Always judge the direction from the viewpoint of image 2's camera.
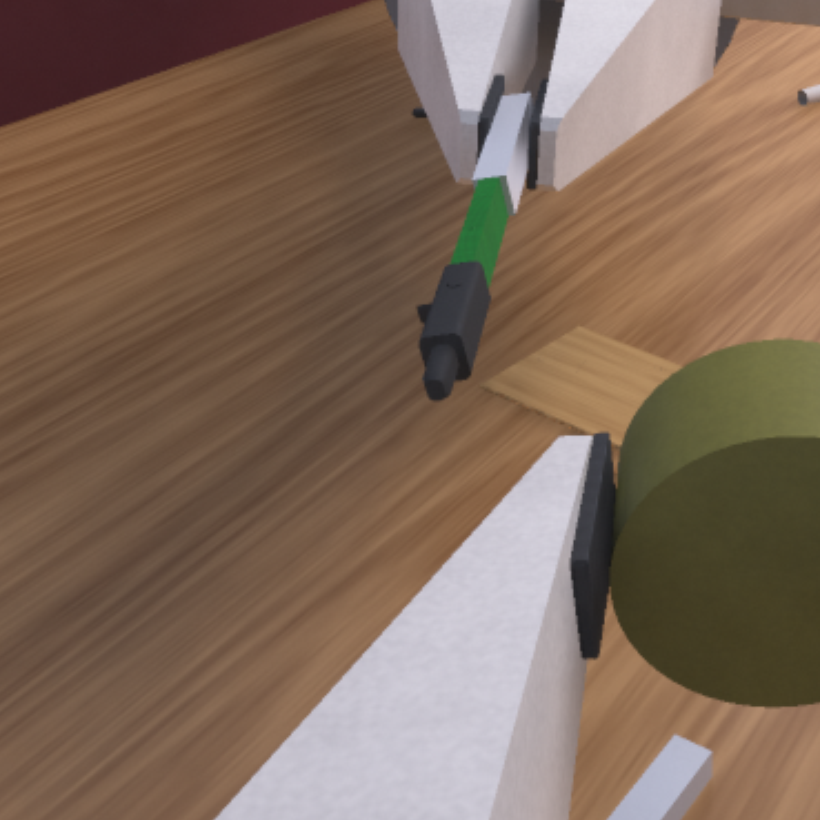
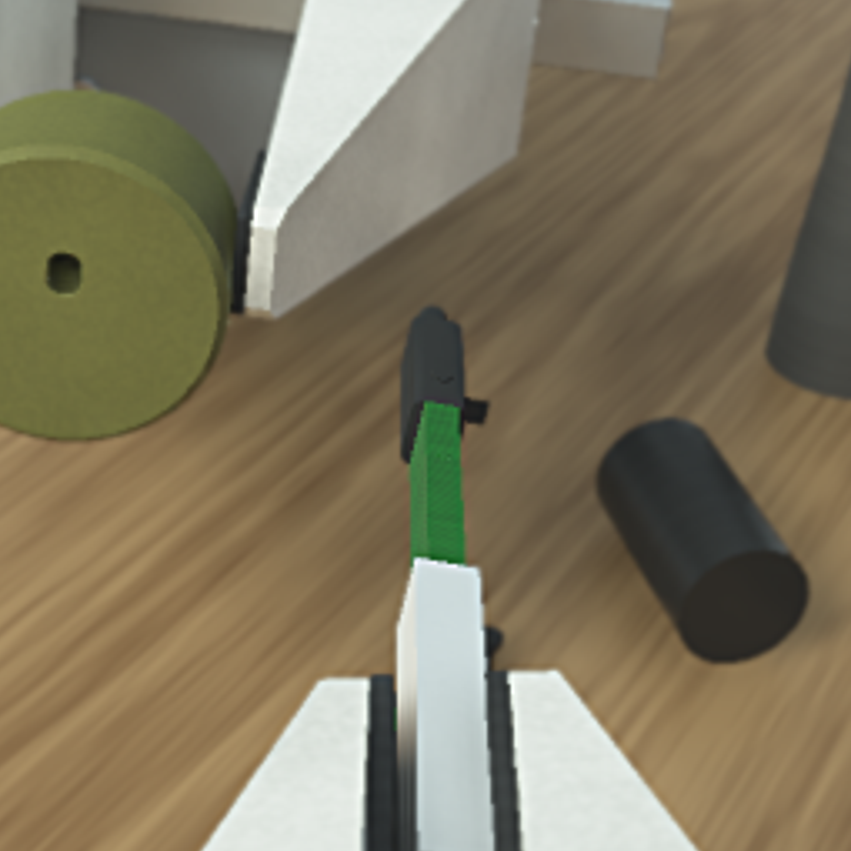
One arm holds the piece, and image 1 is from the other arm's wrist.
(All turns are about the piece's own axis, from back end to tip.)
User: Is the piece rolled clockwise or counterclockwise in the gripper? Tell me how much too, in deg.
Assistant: 14.2° clockwise
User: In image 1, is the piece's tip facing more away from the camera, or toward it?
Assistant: toward
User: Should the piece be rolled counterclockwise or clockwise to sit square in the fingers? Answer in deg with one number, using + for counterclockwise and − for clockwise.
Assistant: 14.2
